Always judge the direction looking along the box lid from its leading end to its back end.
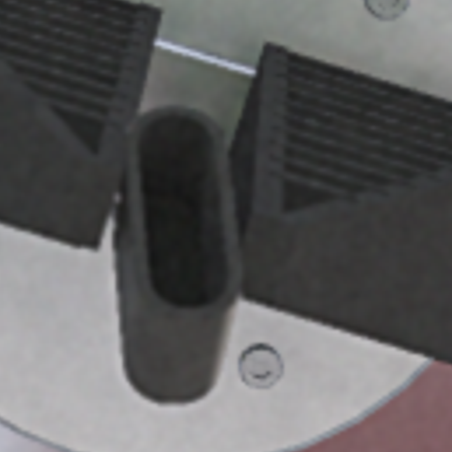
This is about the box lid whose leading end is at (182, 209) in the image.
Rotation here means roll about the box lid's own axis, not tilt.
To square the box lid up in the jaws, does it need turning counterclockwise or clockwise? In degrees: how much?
18.6° clockwise
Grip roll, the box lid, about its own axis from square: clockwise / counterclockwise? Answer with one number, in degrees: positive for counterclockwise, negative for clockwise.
18.6
